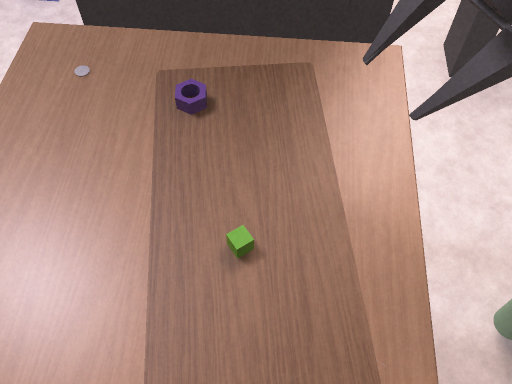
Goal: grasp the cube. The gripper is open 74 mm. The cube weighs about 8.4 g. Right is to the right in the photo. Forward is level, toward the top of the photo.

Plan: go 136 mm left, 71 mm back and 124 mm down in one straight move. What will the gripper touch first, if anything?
Nothing
